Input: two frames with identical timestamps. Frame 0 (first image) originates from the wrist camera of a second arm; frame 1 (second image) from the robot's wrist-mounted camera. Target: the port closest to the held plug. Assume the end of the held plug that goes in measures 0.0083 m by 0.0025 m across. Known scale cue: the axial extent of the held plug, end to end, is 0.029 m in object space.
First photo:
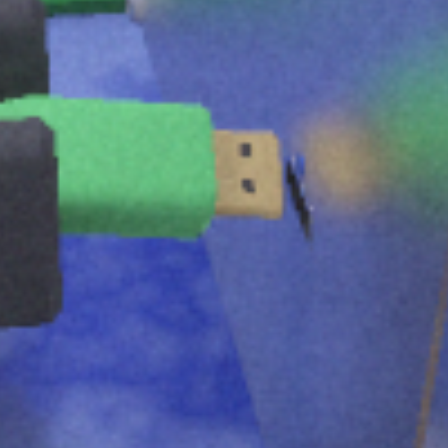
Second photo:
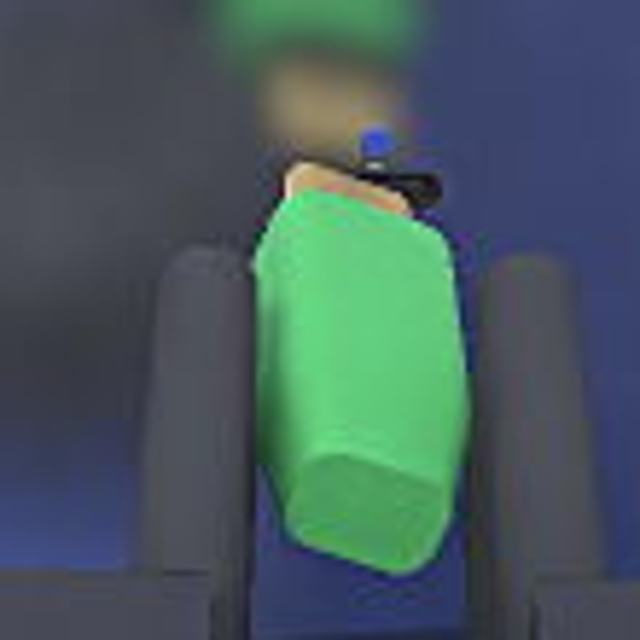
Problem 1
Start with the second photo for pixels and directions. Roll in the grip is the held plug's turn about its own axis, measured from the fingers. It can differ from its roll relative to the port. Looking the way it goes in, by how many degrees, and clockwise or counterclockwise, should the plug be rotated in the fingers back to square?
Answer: It should be rotated 21° counterclockwise back to square.
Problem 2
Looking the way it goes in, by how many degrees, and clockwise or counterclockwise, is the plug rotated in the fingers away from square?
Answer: It's rotated 21° clockwise away from square.
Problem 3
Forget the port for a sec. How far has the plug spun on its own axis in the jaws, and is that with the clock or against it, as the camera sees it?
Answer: 21 degrees with the clock
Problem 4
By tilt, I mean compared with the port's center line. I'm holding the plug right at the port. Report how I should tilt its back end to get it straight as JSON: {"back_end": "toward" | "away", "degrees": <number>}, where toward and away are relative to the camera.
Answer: {"back_end": "away", "degrees": 11}
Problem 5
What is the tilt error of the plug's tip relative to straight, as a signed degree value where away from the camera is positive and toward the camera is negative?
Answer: +11°
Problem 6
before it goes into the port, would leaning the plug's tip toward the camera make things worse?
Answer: no
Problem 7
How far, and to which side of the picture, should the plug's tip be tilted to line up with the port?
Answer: 2° to the left
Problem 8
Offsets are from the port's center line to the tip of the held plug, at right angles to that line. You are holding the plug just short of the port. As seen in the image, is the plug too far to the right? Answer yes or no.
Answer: No
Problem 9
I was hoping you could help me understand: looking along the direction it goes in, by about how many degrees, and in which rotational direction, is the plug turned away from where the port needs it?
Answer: 22° clockwise
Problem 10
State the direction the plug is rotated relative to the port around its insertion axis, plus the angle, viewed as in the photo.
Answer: clockwise, 22°
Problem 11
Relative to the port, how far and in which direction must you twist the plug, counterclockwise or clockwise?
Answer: Twist it 22° counterclockwise.
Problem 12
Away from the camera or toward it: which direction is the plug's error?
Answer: Toward the camera.
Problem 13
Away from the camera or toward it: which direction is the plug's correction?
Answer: Away from the camera.
